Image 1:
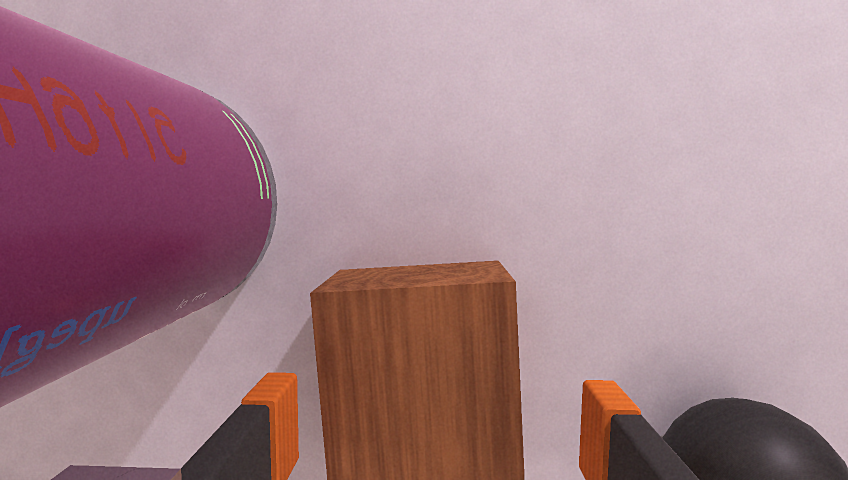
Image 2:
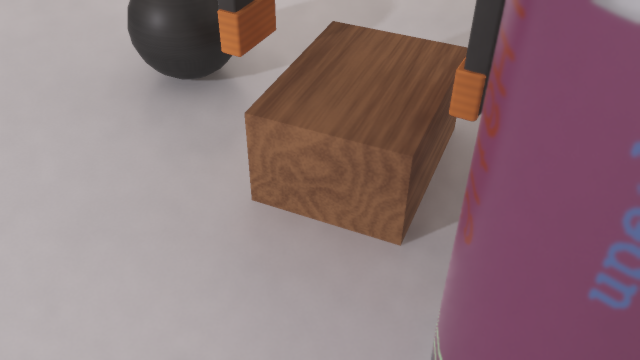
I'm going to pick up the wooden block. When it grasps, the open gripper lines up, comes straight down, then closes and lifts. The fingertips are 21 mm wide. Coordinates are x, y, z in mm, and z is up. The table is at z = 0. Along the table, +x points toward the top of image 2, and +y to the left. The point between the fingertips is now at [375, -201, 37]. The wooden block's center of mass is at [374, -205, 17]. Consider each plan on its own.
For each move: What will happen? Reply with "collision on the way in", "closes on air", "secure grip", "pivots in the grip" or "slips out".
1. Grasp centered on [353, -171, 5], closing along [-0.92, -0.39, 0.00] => slips out
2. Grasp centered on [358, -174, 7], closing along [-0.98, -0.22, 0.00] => slips out
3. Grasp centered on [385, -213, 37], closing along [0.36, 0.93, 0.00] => closes on air
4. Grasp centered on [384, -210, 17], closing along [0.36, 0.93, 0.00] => secure grip
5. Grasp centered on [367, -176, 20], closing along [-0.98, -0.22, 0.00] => slips out
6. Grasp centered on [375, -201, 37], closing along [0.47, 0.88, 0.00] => closes on air
